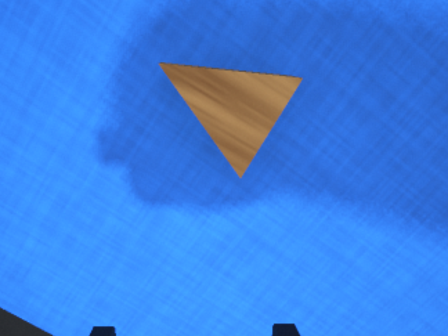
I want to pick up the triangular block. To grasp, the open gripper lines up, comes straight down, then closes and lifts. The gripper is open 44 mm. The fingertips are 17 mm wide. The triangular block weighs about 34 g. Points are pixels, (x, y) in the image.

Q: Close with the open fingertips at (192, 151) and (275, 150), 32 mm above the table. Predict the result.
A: The fingers miss it, and close on air.
